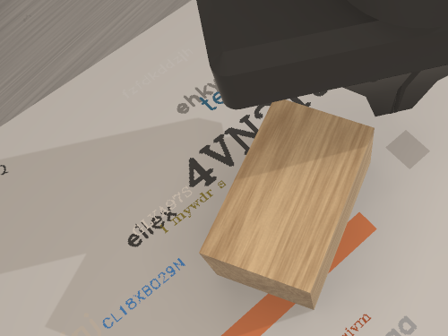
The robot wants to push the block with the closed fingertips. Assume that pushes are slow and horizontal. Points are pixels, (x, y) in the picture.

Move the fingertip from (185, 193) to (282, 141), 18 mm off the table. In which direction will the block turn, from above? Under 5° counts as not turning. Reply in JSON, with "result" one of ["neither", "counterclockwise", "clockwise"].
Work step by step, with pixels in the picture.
In the picture, it goes mostly right.
The center of mass is at (294, 202).
The push's line passes above the center of mass.
Pushing right, above the center of mass, turns it clockwise.
Answer: {"result": "clockwise"}
